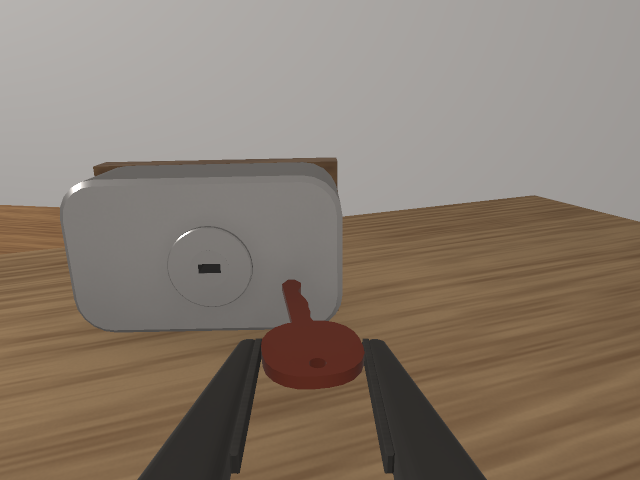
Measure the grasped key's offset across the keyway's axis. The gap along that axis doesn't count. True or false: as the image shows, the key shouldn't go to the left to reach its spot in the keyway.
False
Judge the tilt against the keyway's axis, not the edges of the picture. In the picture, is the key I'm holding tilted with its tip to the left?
Yes
